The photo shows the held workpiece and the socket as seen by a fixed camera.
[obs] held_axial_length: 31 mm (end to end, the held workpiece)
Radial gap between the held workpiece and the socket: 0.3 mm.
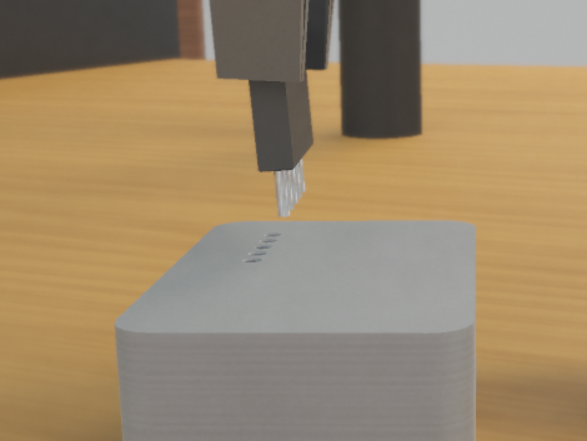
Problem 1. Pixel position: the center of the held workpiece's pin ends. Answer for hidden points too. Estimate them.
[292, 203]

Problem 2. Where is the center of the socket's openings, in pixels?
[262, 246]

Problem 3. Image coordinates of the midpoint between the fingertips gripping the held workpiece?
[277, 73]

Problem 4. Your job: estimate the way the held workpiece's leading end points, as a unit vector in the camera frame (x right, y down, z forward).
[0.08, 0.97, 0.24]

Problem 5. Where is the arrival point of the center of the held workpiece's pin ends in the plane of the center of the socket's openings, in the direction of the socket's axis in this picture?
[293, 241]

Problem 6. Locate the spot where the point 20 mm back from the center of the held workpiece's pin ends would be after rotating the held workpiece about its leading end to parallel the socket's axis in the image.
[288, 92]

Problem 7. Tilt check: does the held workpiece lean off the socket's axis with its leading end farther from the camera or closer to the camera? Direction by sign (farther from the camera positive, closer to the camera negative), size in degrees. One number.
1

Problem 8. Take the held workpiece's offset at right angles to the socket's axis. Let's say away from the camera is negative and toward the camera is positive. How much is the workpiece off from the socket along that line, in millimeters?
-3.9 mm

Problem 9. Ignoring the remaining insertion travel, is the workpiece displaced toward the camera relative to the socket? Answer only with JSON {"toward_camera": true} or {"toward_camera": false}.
{"toward_camera": false}

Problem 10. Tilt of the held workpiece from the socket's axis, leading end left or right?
right

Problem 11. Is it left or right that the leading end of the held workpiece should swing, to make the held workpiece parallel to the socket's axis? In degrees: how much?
left, 4°

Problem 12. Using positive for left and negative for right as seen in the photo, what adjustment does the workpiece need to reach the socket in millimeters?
+5.6 mm

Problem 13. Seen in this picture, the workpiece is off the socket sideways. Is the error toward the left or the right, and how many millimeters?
Toward the right, 5.6 mm

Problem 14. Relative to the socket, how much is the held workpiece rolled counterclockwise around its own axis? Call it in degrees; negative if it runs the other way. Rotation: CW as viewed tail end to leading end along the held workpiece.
0
